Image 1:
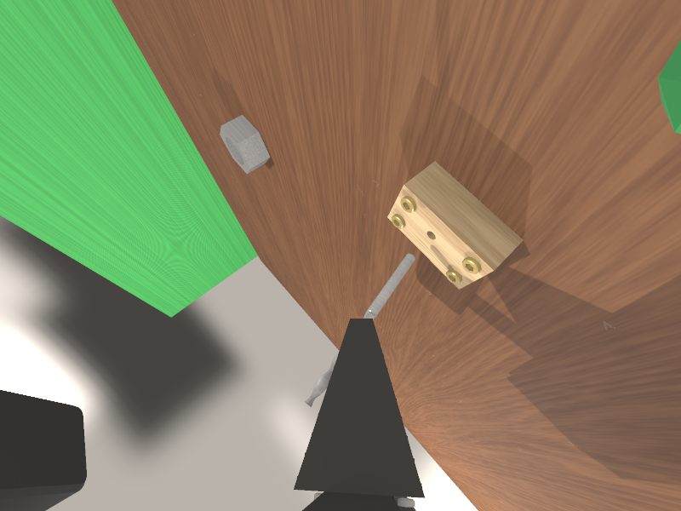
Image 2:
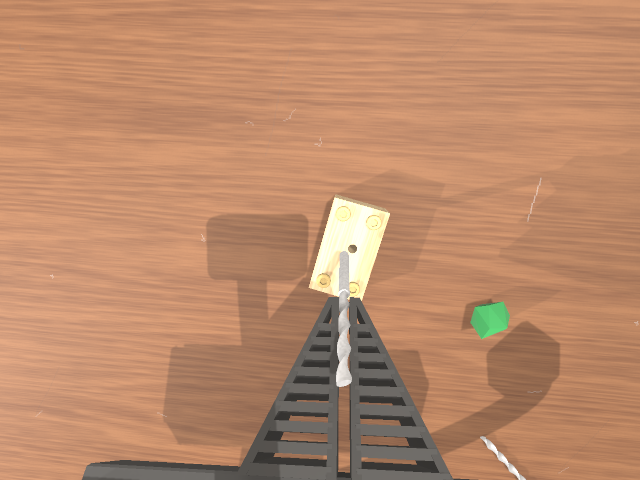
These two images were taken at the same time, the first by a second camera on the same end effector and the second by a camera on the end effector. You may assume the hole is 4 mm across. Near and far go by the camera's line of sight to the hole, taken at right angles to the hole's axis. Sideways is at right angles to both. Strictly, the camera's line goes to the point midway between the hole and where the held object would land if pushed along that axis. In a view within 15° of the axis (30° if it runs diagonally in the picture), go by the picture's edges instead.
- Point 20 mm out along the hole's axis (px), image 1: (394,267)
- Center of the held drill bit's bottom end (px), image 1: (411,256)
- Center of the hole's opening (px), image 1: (431,235)

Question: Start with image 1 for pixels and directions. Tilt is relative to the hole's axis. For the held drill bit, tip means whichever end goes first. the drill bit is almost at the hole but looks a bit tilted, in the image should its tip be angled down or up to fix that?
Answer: its tip should be angled down.

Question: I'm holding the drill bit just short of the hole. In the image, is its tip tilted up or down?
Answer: Up
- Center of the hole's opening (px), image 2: (352,248)
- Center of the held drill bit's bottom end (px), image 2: (344,254)

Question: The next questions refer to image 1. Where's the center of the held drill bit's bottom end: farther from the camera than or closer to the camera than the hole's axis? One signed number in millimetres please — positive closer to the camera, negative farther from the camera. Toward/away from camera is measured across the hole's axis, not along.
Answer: -3.5

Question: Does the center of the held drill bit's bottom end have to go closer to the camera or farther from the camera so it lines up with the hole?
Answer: Closer
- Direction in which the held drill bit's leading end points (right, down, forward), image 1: [0.59, -0.70, 0.40]
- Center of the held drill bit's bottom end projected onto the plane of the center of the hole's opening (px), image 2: (344,248)
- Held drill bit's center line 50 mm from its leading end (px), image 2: (344,344)
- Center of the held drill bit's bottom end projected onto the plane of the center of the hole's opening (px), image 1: (429,240)
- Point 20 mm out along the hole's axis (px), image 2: (353,262)

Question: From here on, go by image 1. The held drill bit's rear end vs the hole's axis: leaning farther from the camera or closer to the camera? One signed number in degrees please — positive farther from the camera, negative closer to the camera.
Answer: -4.2

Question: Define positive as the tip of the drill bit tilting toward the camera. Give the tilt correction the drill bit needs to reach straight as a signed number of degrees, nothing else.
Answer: 4.2
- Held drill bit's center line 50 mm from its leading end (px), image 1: (332,369)
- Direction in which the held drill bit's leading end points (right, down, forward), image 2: [0.07, -0.39, 0.92]

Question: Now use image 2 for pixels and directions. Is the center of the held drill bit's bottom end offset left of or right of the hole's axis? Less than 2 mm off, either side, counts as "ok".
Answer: Left
